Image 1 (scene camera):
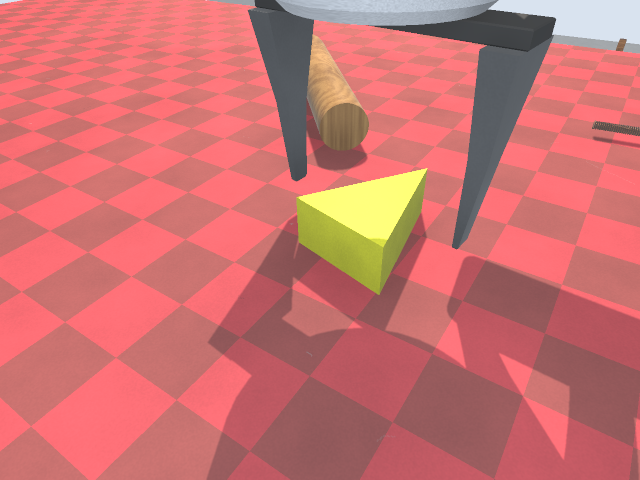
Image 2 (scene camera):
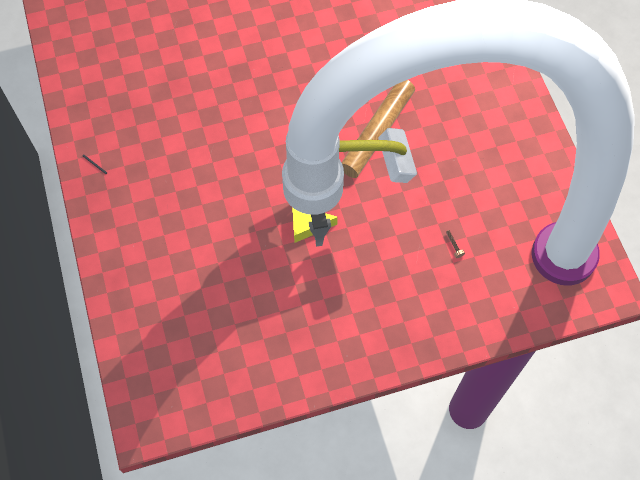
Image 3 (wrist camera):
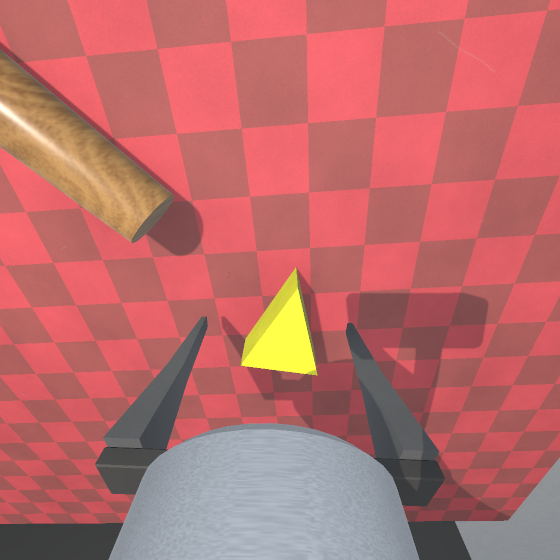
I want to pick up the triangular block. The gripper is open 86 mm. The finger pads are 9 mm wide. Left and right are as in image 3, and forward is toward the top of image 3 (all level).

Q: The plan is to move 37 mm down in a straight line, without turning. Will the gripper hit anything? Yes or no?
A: Yes
